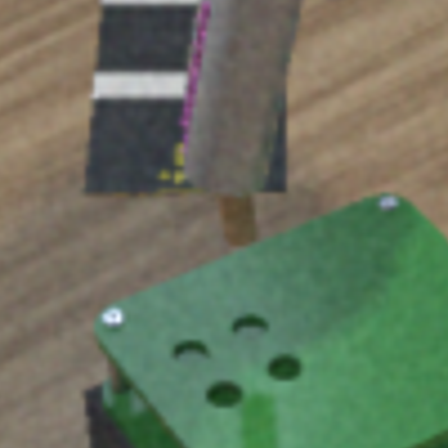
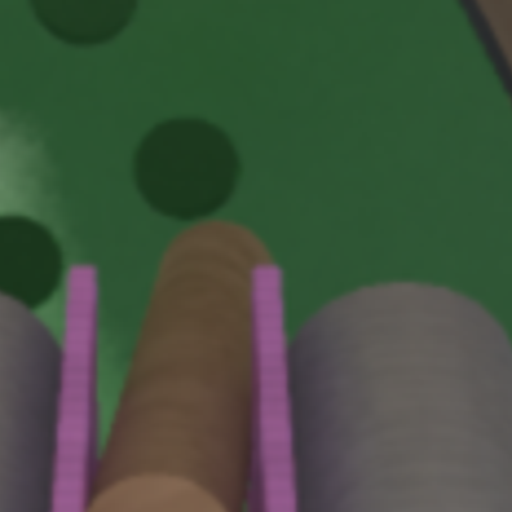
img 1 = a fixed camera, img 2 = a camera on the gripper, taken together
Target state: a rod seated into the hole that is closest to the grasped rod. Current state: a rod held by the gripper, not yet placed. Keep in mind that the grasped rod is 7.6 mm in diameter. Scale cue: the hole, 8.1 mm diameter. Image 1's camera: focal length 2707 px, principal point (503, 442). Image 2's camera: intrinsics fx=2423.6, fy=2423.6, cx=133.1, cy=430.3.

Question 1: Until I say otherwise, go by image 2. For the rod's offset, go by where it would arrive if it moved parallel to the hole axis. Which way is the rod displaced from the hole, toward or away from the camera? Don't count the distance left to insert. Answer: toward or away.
toward
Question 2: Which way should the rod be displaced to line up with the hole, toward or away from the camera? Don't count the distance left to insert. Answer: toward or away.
away
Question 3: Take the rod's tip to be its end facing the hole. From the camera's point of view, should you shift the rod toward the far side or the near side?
The far side
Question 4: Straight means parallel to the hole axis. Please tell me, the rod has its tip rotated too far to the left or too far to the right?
Too far to the right.
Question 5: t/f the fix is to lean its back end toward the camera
false
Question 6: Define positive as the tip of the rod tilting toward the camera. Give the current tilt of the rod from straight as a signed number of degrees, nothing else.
-4
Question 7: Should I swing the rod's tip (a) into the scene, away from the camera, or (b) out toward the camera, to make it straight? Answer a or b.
b
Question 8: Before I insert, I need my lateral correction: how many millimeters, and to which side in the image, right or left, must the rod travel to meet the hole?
2.0 mm, left
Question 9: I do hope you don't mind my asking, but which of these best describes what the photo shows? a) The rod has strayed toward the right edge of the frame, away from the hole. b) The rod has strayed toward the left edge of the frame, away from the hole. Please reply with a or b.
a
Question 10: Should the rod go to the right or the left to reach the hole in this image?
The left
